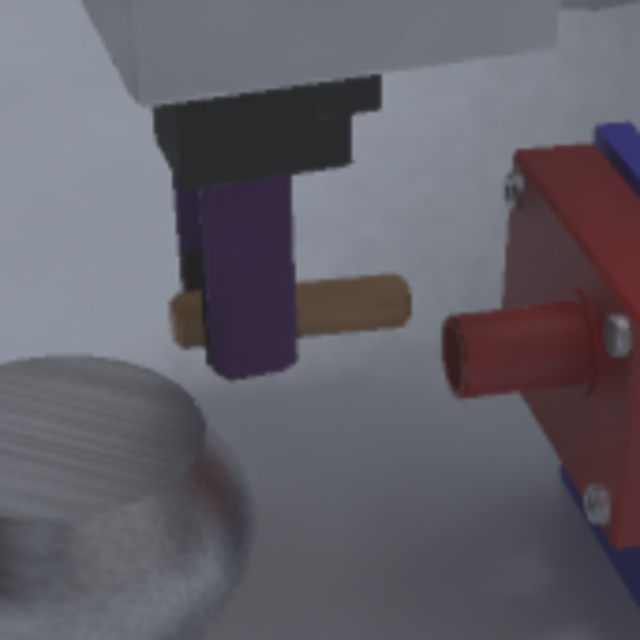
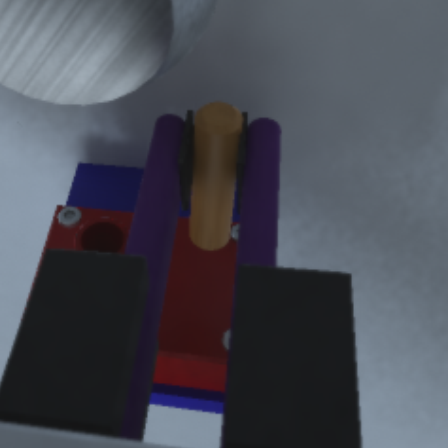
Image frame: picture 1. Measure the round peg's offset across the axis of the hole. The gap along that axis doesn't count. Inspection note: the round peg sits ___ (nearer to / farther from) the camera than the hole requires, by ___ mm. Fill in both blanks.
Farther from, 24 mm
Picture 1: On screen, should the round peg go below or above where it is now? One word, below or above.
below
